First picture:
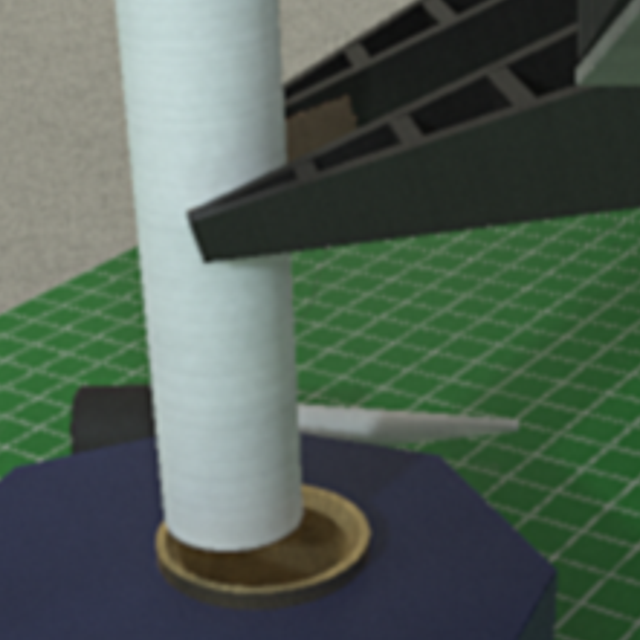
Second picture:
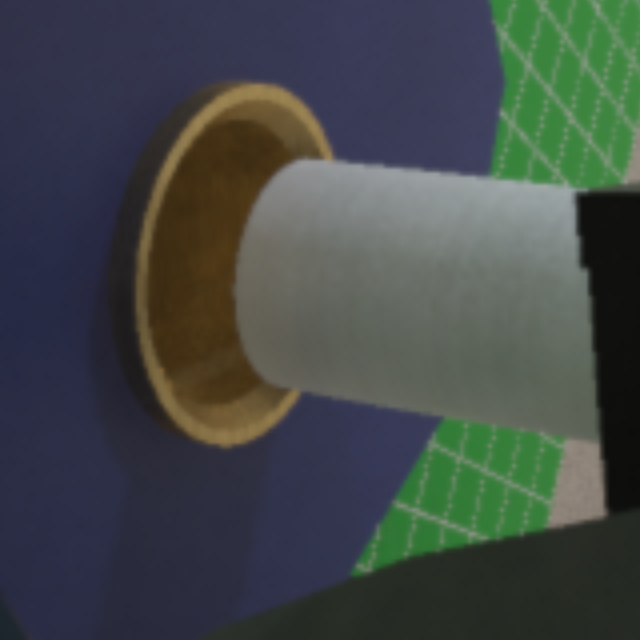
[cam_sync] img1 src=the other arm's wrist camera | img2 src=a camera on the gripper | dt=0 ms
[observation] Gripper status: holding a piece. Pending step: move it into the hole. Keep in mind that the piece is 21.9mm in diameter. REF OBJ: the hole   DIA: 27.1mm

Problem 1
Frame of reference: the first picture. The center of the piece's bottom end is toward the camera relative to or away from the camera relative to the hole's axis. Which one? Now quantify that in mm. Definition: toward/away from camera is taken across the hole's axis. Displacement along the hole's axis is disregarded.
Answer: away, 2 mm
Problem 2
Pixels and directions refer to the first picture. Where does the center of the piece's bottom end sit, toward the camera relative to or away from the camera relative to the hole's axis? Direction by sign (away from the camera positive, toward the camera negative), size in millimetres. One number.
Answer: 2
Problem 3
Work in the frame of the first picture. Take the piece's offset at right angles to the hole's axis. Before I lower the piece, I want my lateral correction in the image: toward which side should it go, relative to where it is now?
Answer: The right.
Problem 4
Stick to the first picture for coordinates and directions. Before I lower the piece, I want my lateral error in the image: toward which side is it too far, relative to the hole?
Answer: The left.
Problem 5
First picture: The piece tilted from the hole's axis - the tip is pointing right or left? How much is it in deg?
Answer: 0 deg
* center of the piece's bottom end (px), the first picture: (233, 514)
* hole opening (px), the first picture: (261, 534)
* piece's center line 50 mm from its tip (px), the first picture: (212, 214)
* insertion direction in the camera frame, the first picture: [0.09, 0.86, 0.50]
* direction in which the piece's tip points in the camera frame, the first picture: [0.09, 0.86, 0.50]
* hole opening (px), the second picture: (249, 265)
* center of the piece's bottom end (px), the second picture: (301, 274)
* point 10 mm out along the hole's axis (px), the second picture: (338, 279)
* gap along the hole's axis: 3 mm
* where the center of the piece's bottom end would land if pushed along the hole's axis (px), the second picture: (276, 270)
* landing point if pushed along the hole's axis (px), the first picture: (234, 529)
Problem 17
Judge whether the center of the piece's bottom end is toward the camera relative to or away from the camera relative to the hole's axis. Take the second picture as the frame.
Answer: away
